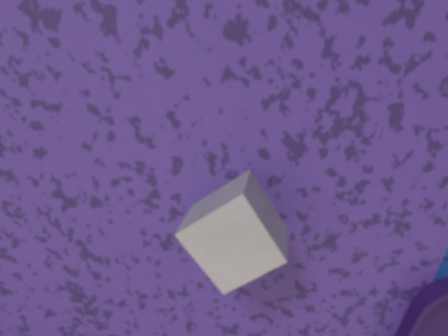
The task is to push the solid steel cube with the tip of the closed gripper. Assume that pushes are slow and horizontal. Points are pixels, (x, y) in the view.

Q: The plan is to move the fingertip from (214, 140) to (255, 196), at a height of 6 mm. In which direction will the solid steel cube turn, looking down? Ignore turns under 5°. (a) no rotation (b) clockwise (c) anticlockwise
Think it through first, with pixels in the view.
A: In the view, it goes mostly down.
The center of mass is at (237, 232). Projected to the push's height, it's at (240, 220).
The push's line passes right of the center of mass.
Pushing down, right of the center of mass, turns it clockwise.
Answer: b
